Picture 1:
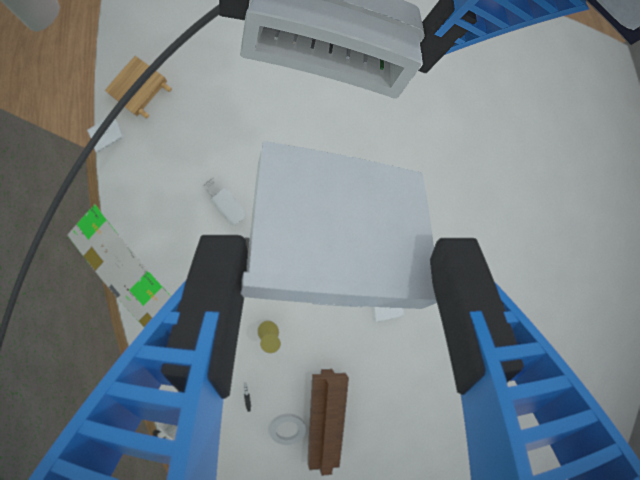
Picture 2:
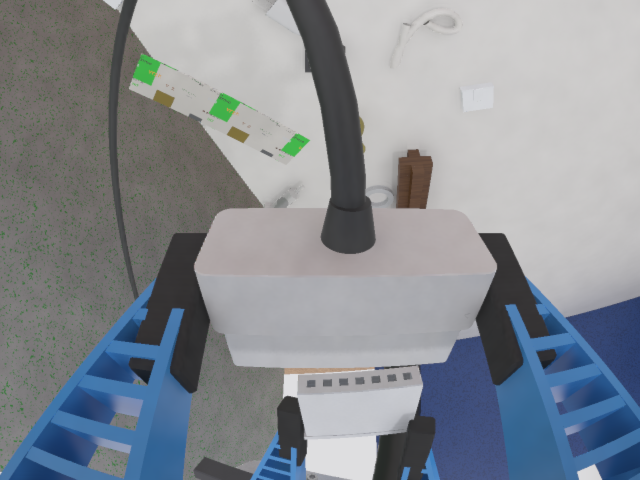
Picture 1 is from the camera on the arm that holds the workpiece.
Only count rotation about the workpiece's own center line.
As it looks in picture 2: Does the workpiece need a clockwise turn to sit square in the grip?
yes
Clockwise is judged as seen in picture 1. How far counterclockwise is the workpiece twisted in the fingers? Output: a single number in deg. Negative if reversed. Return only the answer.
-16
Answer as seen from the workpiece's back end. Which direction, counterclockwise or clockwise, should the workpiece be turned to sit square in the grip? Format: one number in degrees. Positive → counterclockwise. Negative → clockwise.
16
